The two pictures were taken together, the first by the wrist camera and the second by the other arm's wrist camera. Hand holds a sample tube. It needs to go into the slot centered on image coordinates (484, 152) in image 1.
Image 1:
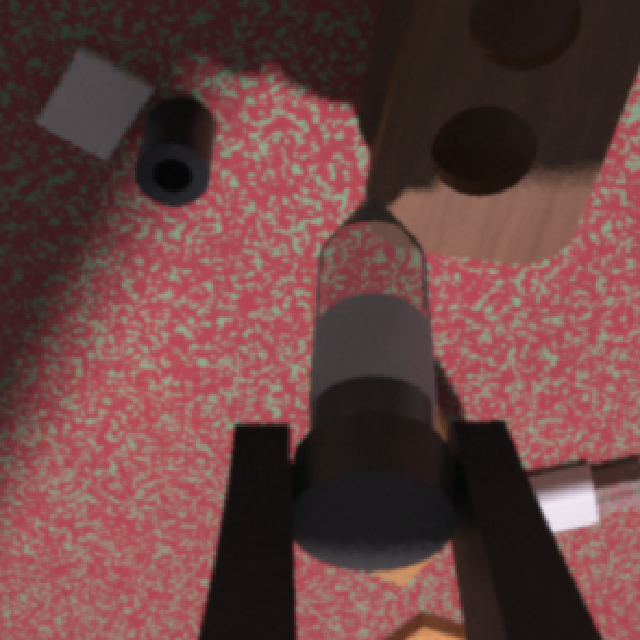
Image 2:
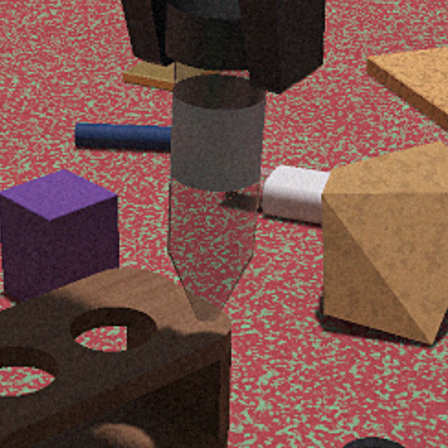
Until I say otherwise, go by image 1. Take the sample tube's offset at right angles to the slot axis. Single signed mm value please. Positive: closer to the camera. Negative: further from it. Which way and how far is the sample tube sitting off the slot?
-2.6

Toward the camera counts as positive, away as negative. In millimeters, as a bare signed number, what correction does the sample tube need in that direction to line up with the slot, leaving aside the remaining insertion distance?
2.6

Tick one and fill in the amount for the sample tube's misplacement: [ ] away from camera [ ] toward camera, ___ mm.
Away from camera, 2.6 mm

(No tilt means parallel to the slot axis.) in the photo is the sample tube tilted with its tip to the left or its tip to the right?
right

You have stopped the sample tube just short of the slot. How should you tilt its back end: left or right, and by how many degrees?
Right, 2°

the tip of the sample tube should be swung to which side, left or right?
left

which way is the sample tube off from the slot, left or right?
left

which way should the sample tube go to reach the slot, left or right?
right
